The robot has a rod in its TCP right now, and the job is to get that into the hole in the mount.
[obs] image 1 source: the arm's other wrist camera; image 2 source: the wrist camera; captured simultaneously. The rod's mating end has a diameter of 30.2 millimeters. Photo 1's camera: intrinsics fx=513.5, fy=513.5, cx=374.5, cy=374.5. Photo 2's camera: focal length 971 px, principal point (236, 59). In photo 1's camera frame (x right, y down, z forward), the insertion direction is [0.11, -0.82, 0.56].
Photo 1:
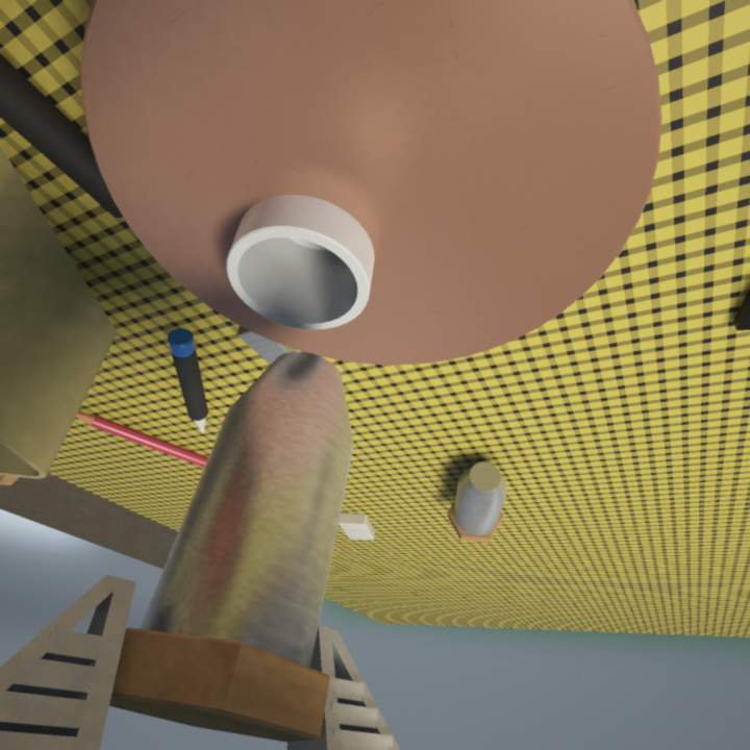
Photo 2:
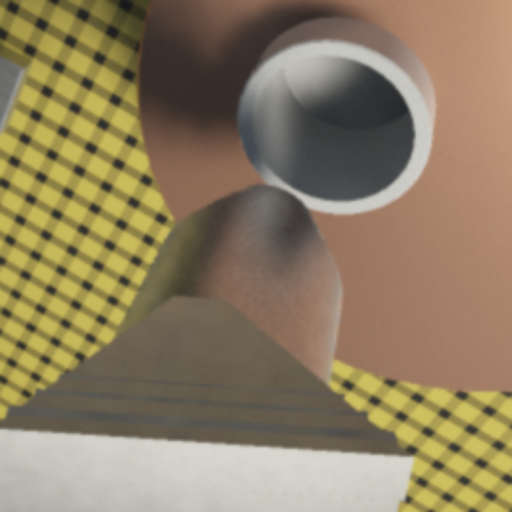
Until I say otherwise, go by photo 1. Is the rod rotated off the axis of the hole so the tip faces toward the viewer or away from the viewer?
Away
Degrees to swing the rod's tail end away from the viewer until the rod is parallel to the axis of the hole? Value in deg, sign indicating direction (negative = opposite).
5
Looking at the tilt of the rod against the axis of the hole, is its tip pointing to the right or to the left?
Right
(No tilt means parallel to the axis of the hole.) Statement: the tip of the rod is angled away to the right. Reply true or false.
true
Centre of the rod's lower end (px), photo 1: (307, 375)
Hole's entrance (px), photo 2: (331, 131)
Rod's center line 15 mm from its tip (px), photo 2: (250, 276)
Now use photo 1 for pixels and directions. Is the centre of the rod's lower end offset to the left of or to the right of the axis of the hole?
Right
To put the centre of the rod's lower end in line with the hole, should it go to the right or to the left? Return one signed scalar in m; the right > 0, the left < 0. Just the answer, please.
-0.0075
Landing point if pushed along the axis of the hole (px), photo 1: (319, 321)
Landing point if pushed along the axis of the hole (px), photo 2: (285, 178)
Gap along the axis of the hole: 0.0183 m
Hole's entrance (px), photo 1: (298, 284)
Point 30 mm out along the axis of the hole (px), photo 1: (272, 383)
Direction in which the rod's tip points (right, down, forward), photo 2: [0.19, -0.32, 0.93]
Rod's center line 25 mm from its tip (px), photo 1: (281, 461)
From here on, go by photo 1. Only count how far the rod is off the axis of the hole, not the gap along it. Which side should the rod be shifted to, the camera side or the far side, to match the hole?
The camera side, 12.1 mm.
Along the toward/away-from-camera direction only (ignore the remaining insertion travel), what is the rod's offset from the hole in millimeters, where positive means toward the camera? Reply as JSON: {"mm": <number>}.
{"mm": -12.1}
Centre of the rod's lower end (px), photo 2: (264, 231)
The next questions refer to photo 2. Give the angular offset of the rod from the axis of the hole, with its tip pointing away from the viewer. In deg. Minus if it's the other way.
6
